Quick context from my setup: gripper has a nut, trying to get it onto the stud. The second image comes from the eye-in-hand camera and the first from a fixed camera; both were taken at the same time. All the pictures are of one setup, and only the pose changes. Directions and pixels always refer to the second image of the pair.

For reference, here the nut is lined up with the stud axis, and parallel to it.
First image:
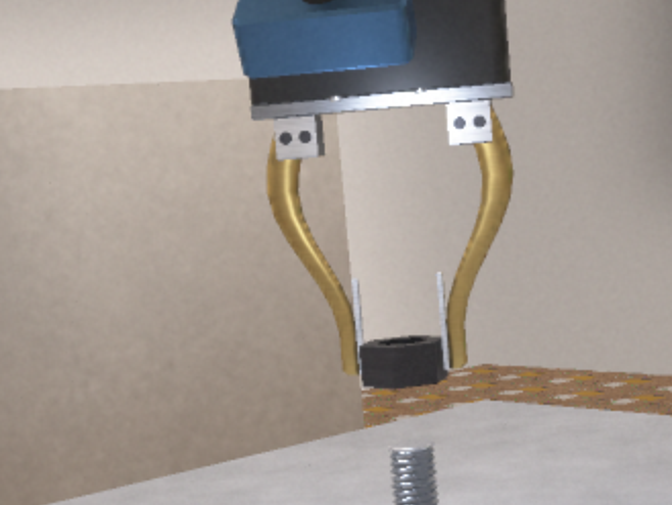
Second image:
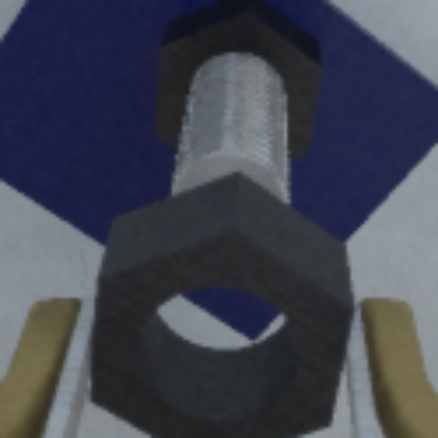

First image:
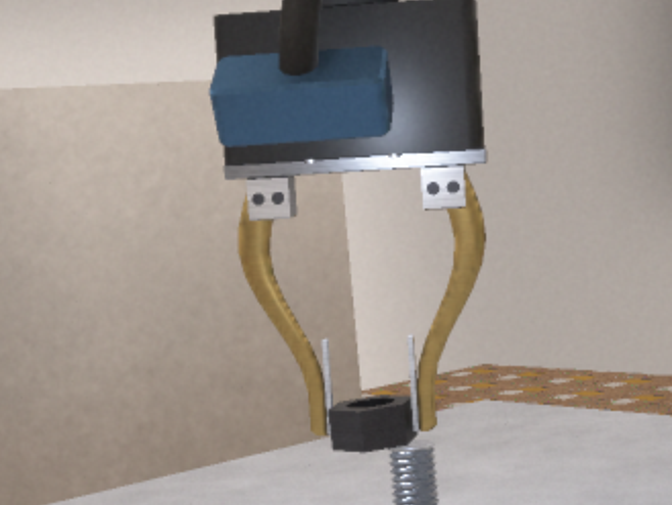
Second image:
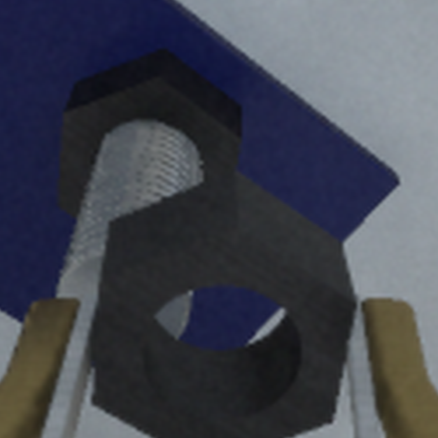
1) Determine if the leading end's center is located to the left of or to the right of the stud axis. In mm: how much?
13.5 mm right
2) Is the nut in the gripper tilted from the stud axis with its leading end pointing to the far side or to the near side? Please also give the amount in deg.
1° to the far side
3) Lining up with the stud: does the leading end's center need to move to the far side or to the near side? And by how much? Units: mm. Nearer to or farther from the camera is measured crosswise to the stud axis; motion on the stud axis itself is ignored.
6.3 mm to the far side
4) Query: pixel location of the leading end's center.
(219, 288)
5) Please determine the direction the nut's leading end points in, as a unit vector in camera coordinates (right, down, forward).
[-0.05, -0.51, 0.86]
